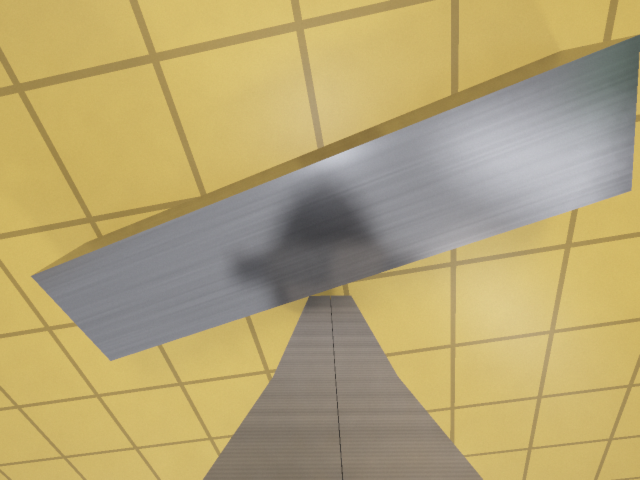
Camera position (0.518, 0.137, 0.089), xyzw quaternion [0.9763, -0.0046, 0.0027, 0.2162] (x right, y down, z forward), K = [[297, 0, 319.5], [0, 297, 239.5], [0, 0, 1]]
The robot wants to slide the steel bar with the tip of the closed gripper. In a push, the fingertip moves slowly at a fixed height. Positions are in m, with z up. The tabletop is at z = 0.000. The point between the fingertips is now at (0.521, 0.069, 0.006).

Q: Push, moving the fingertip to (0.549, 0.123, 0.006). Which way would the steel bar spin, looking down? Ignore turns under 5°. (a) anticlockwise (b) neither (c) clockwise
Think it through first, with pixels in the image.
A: The push goes from (329, 314) to (431, 157).
In the image, it goes mostly up.
The center of mass is at (314, 220). Projected to the push's height, it's at (314, 215).
The push's line passes right of the center of mass.
Pushing up, right of the center of mass, turns it counterclockwise.
Answer: a
